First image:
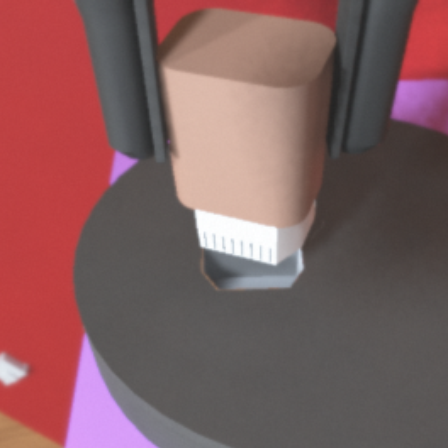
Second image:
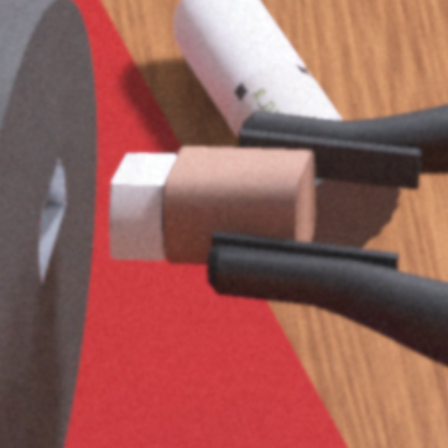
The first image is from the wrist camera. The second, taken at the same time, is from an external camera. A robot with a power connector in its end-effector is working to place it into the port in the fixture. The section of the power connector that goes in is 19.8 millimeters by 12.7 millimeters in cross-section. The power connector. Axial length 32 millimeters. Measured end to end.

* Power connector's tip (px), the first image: (250, 231)
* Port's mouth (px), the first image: (252, 265)
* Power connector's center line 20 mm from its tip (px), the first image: (247, 129)
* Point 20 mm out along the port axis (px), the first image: (254, 176)
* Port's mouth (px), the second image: (51, 216)
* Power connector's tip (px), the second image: (120, 202)
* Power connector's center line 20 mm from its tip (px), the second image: (236, 206)
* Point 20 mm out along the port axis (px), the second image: (166, 229)
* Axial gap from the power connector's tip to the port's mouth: 12.0 mm
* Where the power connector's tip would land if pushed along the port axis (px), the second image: (51, 194)
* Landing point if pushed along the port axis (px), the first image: (249, 281)
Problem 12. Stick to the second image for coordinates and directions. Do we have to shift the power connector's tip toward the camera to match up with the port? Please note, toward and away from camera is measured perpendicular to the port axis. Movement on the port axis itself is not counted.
No
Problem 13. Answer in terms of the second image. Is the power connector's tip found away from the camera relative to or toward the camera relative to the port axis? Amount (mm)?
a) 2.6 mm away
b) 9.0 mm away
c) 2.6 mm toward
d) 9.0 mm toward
c
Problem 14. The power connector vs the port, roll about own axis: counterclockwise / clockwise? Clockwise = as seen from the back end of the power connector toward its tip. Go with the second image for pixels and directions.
Clockwise
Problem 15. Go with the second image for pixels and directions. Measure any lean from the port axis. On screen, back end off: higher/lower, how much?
Higher, 5°
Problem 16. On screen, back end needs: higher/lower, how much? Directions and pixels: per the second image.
Lower, 5°
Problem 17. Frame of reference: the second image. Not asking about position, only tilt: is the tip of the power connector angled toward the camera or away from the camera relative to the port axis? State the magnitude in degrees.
2 degrees away
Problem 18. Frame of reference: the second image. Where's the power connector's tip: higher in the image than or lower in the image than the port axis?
Higher
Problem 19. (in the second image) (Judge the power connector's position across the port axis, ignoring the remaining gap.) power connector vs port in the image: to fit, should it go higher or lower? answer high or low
low
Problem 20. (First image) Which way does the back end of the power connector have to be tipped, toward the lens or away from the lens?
Away from the lens
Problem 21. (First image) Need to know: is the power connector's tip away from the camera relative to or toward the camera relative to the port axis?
Toward
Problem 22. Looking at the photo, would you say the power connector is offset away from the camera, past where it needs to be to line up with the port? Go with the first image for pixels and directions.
No
